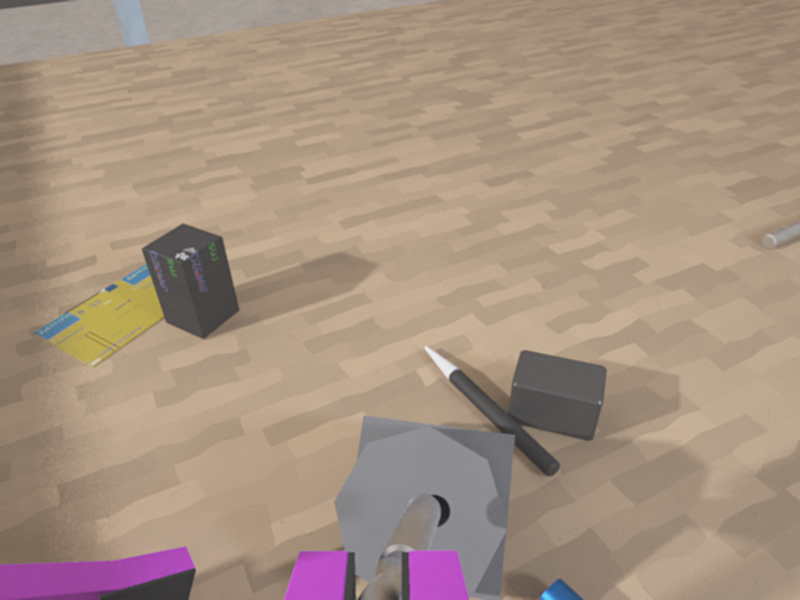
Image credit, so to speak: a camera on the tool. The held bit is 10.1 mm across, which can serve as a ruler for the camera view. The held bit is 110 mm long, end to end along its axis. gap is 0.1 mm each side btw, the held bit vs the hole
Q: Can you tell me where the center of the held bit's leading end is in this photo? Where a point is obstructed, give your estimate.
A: (424, 510)

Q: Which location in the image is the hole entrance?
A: (434, 510)

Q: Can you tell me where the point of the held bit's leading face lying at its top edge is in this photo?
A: (423, 496)

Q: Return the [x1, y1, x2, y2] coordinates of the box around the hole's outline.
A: [419, 494, 450, 527]

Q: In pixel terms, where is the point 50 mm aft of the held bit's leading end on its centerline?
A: (399, 569)

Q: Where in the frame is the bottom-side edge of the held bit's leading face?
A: (424, 523)

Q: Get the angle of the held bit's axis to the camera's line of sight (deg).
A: 16°

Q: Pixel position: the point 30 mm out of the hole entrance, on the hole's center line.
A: (425, 522)

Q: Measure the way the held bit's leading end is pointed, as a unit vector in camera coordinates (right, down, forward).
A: [0.15, 0.07, 0.99]

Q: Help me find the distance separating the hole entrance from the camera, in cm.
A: 21.4 cm

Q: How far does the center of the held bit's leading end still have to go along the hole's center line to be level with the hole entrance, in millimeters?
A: Unclear when looking along the axis: roughly 7 to 29 mm. A side view would settle it.

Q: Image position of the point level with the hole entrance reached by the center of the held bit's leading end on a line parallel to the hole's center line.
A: (429, 503)

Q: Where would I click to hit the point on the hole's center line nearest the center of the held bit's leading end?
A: (429, 518)

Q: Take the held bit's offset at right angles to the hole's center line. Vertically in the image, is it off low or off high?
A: High

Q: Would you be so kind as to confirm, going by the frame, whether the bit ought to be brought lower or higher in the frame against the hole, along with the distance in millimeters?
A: Lower, 2.2 mm

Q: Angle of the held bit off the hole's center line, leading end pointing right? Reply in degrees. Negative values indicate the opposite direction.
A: 1

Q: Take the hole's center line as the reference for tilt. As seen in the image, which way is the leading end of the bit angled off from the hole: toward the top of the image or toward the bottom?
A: top

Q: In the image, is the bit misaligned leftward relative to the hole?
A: Yes

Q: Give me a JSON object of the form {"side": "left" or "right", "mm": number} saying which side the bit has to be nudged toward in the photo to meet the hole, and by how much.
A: {"side": "right", "mm": 1.6}
